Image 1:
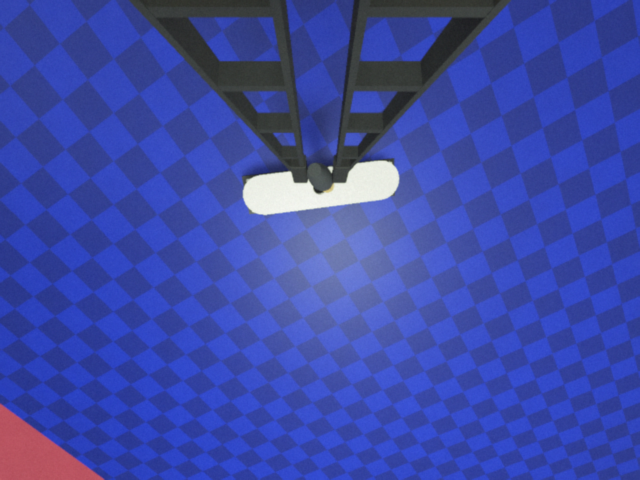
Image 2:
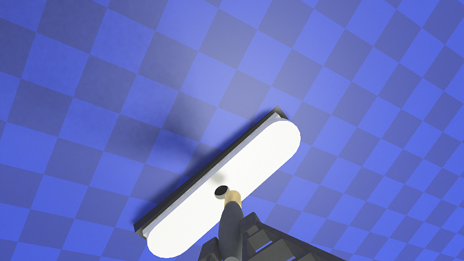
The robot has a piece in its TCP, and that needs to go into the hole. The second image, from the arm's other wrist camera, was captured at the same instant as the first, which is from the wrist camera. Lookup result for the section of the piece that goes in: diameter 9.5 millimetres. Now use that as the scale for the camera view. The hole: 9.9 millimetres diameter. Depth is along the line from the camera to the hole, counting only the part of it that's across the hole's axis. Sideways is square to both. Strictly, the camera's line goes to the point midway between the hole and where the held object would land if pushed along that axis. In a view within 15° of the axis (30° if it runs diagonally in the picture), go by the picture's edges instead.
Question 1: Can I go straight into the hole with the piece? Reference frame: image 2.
Not yet. Tilt the piece's tail end 15° right and 13° farther from the camera, pivoting on its tip. Move the piece 4 mm left and 3 mm farther from the camera. Then guide it straight in.
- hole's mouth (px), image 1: [319, 187]
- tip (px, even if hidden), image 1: [327, 186]
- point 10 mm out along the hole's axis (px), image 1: [320, 189]
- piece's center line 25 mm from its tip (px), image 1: [323, 180]
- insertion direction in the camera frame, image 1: [-0.09, -0.32, 0.94]
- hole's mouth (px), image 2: [222, 192]
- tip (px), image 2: [232, 197]
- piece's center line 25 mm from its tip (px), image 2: [232, 221]
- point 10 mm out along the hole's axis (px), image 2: [227, 201]
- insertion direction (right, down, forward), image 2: [-0.32, -0.37, 0.87]
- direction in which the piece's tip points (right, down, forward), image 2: [0.01, -0.30, 0.95]
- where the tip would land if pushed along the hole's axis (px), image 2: [226, 185]
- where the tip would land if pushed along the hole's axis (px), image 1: [325, 184]
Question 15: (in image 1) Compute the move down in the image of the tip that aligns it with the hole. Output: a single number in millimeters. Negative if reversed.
+3
